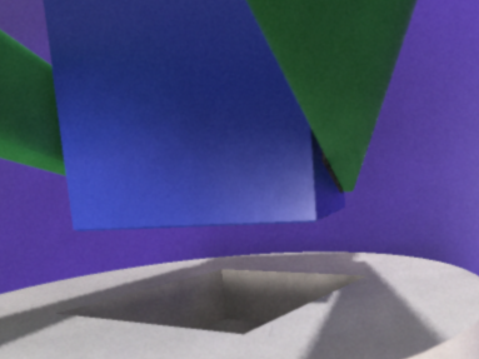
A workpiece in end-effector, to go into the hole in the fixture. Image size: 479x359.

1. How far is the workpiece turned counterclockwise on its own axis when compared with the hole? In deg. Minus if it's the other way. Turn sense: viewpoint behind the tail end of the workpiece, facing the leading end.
20.9
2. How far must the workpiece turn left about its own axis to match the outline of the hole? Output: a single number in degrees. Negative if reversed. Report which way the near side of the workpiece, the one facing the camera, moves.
20.9
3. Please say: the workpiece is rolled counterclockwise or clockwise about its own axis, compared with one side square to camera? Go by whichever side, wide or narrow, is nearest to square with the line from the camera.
clockwise
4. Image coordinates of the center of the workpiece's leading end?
(237, 217)
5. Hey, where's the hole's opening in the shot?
(229, 292)
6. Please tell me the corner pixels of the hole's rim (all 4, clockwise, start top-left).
(54, 313), (221, 269), (367, 275), (243, 334)
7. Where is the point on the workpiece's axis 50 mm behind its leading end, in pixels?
(220, 22)
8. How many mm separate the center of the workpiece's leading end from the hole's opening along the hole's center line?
19.4 mm
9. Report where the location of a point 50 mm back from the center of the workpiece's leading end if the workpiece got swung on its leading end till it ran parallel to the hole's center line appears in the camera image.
(220, 22)
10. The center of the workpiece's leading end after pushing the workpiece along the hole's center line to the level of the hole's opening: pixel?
(242, 287)
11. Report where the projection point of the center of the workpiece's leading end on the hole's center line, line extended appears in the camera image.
(223, 219)
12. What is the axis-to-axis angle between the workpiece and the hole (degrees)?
0.0°
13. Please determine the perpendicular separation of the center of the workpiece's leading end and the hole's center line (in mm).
5.2 mm
